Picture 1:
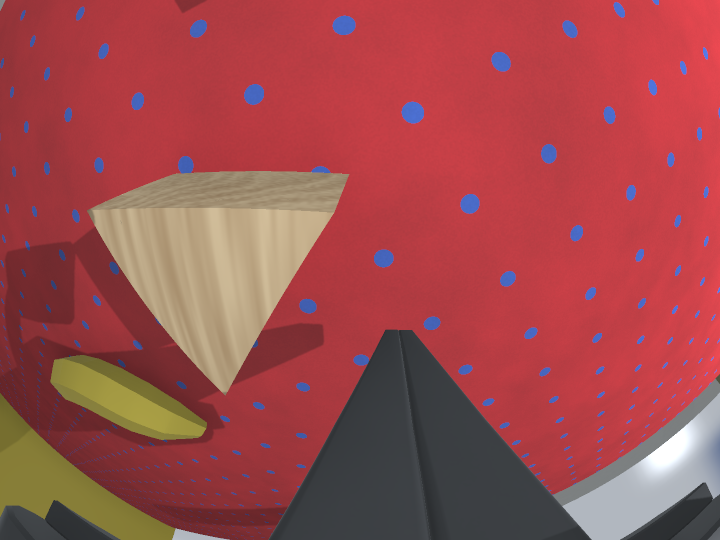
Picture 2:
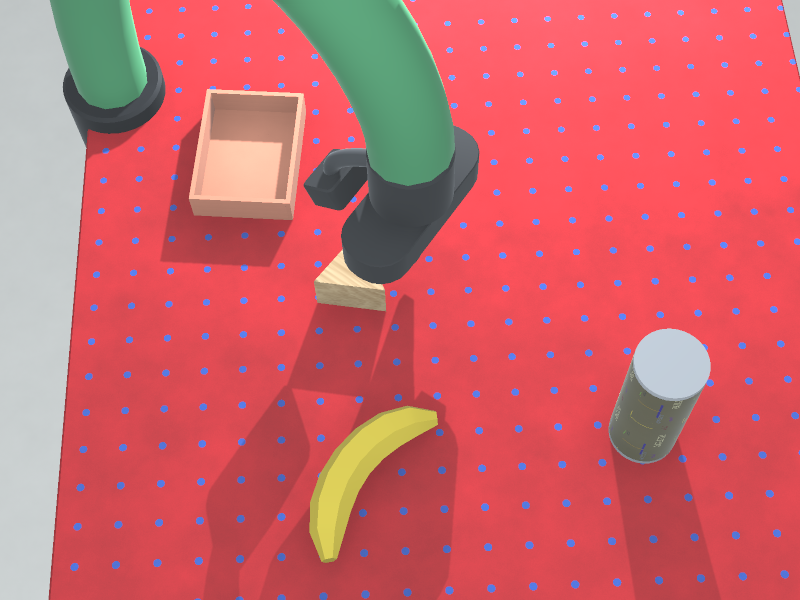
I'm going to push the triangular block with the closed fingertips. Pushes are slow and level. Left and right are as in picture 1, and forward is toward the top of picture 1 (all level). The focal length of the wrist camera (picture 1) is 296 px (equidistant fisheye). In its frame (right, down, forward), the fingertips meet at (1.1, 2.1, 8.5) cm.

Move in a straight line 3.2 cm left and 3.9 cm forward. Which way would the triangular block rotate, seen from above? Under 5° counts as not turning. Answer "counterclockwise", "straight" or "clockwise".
counterclockwise
